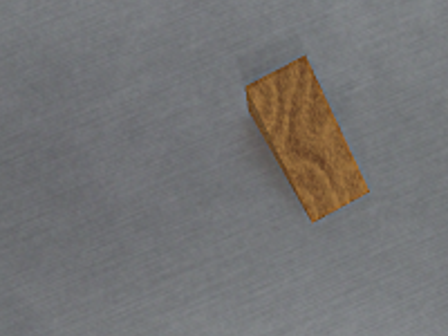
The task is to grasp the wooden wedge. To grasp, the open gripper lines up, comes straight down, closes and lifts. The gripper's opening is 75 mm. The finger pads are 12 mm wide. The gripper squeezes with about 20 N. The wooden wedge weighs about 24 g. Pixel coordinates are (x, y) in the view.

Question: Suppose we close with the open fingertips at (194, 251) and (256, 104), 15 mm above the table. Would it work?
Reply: No
